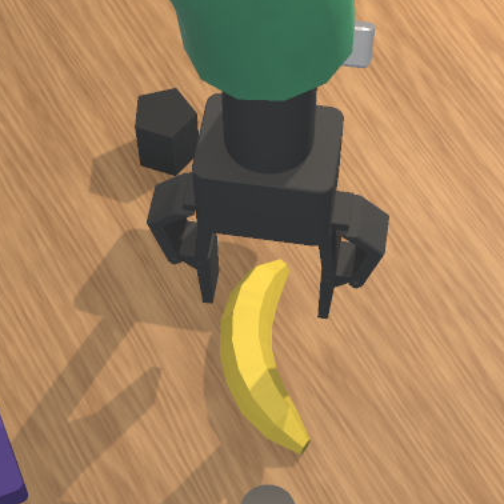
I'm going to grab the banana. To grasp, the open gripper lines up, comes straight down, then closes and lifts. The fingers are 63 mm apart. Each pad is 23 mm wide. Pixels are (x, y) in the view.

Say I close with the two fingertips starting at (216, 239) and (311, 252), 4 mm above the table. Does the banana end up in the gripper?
No.
